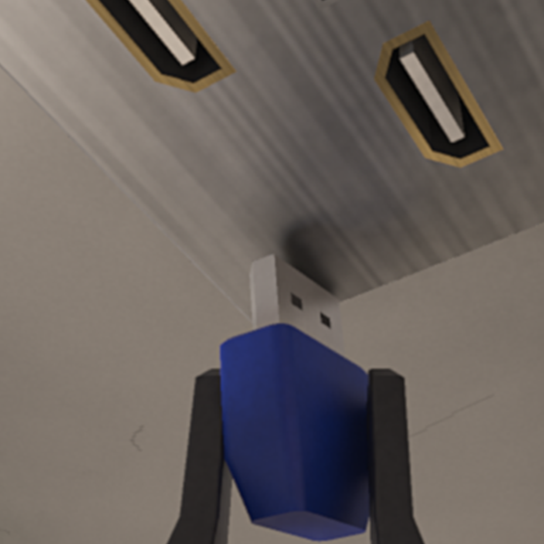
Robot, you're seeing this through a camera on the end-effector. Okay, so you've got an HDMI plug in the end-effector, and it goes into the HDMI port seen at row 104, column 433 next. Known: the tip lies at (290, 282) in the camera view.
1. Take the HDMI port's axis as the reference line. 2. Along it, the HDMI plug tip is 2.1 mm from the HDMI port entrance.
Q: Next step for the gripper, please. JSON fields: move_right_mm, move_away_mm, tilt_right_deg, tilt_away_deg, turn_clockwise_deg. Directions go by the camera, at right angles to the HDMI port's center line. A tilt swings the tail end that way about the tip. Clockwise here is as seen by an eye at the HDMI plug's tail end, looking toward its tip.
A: {"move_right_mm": 15.2, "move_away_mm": -21.8, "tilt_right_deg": -4, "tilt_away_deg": -17, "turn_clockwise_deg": 0}
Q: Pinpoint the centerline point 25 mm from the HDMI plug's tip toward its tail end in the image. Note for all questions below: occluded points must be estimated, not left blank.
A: (309, 504)
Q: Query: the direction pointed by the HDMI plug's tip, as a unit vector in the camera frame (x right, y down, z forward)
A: [-0.09, -0.90, 0.42]
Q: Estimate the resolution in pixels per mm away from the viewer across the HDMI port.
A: 8.7
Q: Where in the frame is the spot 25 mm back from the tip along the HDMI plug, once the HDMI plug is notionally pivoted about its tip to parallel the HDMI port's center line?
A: (283, 475)
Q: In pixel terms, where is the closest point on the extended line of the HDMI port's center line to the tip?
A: (435, 118)
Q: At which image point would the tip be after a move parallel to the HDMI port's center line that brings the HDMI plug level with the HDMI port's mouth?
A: (291, 268)
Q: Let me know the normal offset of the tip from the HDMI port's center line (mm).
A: 26.5 mm
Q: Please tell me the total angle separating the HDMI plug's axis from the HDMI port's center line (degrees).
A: 17°
